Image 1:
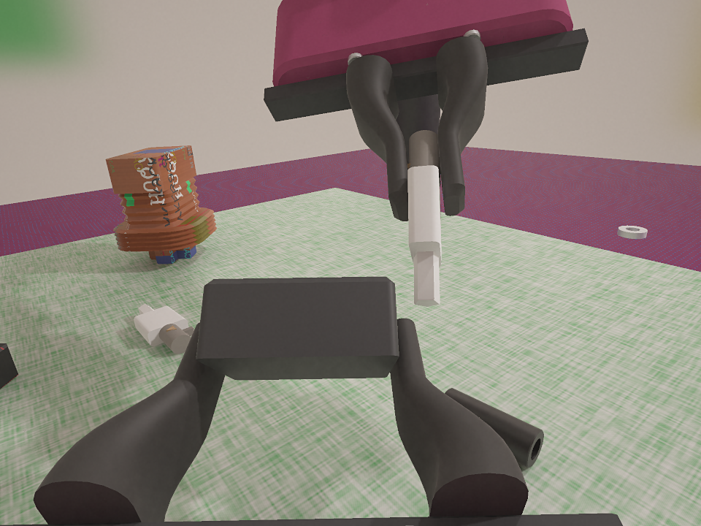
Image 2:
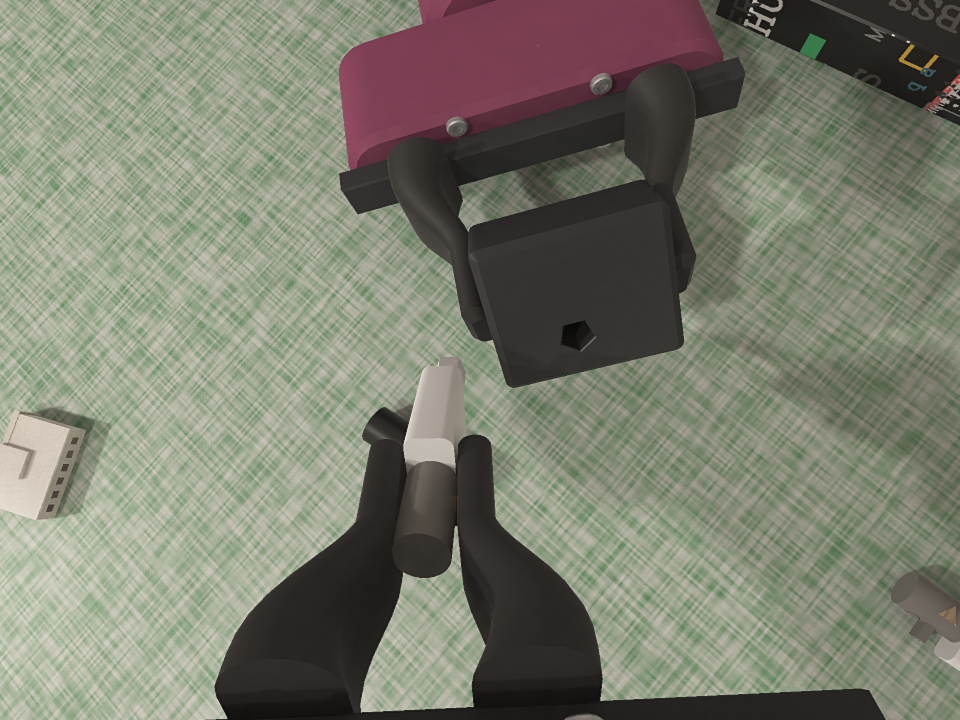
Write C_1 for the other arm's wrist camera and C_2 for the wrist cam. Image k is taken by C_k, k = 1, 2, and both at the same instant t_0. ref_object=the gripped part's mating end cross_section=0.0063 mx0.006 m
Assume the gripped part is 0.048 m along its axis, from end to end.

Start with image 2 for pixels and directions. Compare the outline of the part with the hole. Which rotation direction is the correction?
Counterclockwise
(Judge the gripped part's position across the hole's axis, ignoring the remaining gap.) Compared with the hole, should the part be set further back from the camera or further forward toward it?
Further forward
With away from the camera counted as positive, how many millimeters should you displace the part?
-3 mm
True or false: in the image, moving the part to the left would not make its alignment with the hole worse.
False
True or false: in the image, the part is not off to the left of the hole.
False
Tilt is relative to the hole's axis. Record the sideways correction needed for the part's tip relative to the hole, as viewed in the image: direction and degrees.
Left, 4°
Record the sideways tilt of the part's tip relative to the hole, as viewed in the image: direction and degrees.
Right, 4°
